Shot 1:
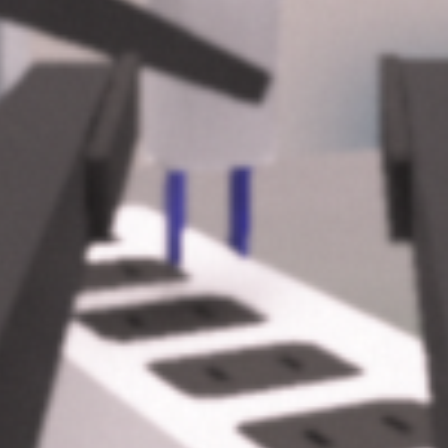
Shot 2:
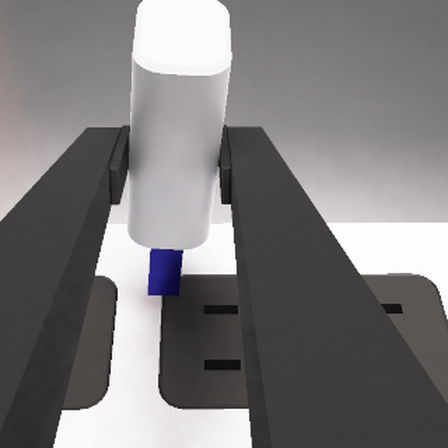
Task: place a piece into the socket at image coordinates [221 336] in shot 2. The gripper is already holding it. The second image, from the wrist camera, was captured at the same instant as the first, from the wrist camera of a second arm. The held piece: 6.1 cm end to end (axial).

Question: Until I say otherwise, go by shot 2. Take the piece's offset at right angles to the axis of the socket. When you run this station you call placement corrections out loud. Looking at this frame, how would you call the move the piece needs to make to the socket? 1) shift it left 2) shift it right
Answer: 2
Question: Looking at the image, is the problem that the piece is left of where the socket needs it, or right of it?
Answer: It's left of it.
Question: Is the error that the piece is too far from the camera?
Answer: Yes
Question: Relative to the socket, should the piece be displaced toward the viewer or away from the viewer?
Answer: Toward the viewer
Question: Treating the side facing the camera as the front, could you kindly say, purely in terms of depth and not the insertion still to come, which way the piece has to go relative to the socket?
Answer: Toward the front
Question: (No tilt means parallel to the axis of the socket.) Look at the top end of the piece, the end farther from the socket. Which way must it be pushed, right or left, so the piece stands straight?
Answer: Left
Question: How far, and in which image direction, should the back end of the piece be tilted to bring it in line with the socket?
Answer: 5° to the left
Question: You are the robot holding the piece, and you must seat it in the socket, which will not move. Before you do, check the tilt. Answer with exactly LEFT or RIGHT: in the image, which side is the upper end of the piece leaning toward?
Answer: RIGHT
